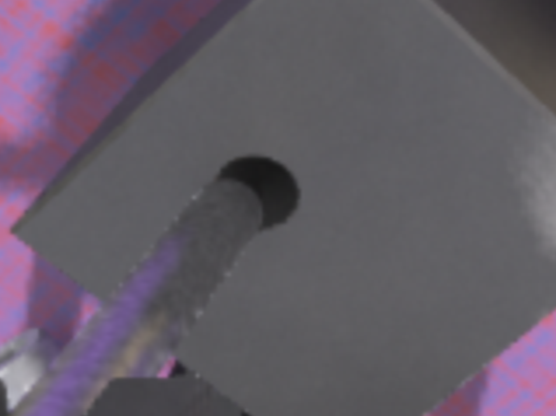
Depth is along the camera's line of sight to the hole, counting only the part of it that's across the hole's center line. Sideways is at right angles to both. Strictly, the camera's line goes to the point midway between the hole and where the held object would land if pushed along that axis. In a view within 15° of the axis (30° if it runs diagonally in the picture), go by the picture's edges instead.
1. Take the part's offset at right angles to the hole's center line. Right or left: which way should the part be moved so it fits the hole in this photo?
right
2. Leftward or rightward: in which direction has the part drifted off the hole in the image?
Leftward
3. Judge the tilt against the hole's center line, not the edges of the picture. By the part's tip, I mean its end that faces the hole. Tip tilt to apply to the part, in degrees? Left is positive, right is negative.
+5°
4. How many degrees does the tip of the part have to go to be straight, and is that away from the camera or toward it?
3°, toward the camera
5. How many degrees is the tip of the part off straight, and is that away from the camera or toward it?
3°, away from the camera
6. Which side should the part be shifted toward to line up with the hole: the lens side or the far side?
the lens side
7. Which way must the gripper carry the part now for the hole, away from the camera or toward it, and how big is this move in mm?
Toward the camera, 2.2 mm.
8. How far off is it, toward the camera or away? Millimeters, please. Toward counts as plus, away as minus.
-2.2 mm
